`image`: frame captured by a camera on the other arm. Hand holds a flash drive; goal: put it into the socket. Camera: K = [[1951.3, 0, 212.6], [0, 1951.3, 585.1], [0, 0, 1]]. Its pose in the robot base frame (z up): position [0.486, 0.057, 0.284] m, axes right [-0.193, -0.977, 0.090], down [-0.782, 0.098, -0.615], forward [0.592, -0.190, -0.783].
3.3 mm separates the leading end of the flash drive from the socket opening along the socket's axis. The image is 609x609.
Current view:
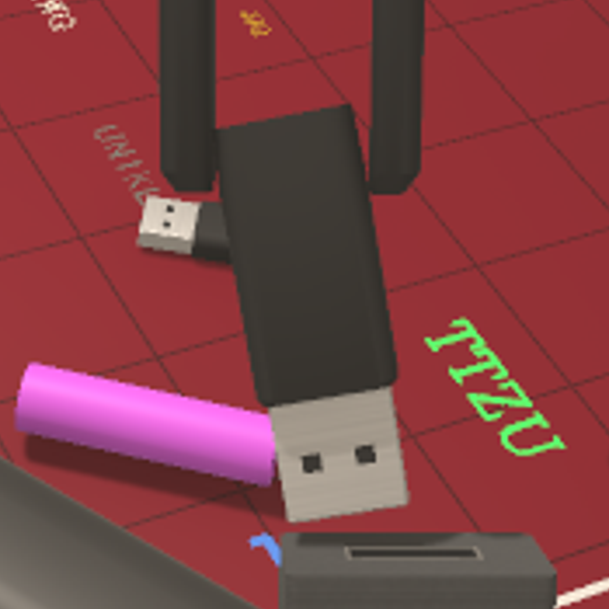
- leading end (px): [349, 510]
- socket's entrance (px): [412, 553]
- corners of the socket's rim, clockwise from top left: [348, 547], [472, 547], [479, 559], [351, 559]
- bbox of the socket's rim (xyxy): [348, 547, 479, 559]
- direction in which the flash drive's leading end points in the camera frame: [0.18, 0.96, 0.22]
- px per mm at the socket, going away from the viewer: 2.4
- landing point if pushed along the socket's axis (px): [348, 542]
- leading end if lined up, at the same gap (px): [413, 520]

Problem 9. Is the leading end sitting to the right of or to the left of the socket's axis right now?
left

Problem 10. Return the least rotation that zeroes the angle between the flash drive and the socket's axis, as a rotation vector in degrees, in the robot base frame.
[8, -4, -6]

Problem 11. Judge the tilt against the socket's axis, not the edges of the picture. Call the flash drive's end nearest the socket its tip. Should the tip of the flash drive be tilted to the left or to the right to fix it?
The tip should be tilted to the left.

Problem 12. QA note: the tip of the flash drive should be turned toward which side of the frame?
Left

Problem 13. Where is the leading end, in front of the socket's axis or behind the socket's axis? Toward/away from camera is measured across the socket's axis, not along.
behind

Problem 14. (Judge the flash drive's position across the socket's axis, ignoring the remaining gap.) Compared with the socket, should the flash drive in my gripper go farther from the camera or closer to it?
It should go closer to the camera.

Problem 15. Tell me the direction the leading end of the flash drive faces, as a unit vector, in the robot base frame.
[-0.66, -0.12, -0.74]

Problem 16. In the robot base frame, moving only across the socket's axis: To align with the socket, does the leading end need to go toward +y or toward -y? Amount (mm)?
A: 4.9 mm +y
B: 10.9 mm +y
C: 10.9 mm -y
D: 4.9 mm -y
D

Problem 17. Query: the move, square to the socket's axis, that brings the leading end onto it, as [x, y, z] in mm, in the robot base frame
[-4.6, -4.9, 3.3]

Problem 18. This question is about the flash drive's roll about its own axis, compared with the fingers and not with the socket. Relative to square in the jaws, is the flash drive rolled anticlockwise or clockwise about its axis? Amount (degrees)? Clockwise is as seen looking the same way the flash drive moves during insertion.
0.0°
